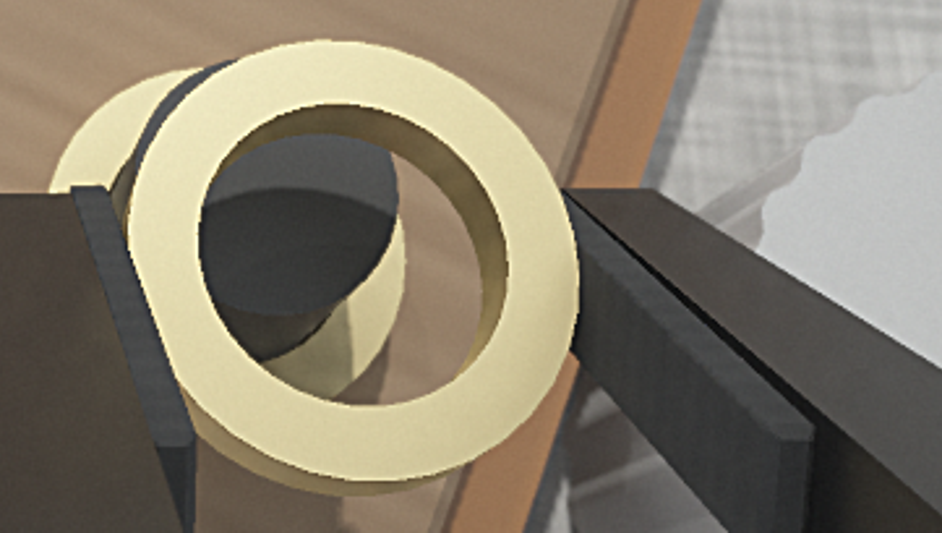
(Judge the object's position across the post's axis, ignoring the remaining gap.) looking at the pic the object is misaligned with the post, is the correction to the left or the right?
to the left
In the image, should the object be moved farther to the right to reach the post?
No
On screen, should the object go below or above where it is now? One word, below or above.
above
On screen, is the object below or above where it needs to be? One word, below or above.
below
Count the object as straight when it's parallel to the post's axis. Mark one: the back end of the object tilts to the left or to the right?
left
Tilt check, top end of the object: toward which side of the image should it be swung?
Right
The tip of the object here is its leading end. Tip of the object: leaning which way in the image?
Right
